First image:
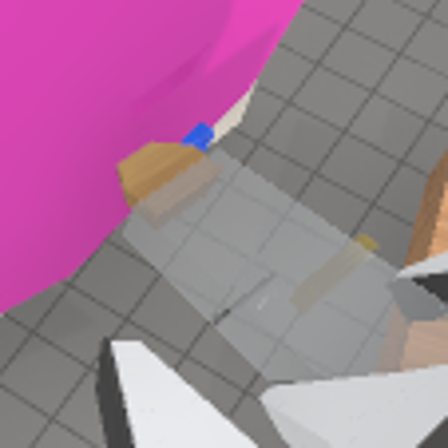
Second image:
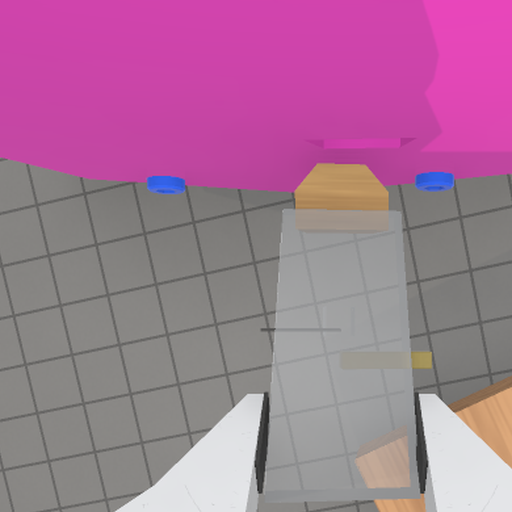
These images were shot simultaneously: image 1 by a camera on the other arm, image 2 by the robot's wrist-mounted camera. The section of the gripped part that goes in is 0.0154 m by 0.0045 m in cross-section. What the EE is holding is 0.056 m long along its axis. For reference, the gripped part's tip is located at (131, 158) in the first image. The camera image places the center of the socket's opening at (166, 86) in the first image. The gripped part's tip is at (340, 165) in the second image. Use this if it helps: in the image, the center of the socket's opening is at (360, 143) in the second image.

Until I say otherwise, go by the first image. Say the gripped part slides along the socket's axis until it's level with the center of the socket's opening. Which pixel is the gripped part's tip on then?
(131, 157)
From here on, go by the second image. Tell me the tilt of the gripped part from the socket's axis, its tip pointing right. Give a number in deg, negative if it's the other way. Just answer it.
0
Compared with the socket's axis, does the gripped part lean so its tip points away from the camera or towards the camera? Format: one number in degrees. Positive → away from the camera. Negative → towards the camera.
0
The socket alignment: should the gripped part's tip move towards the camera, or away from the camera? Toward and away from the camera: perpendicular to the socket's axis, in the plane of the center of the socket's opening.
towards
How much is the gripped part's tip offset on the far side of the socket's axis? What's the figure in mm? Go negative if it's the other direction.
13.2
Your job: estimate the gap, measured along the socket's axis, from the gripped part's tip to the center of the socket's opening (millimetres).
0.2 mm
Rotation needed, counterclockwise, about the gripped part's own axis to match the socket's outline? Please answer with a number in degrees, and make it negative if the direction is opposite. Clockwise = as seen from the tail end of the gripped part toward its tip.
11
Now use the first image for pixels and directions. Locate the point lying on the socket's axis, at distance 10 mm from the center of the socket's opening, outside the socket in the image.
(220, 129)
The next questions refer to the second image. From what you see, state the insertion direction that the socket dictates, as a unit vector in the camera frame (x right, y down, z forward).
[0.00, -1.00, -0.10]
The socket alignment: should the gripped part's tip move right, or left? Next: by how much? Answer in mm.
right, 3.1 mm
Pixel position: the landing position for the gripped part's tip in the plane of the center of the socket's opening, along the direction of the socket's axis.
(340, 164)
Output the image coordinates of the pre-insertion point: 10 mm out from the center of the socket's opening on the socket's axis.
(360, 213)
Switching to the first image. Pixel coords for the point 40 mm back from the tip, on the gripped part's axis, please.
(347, 335)
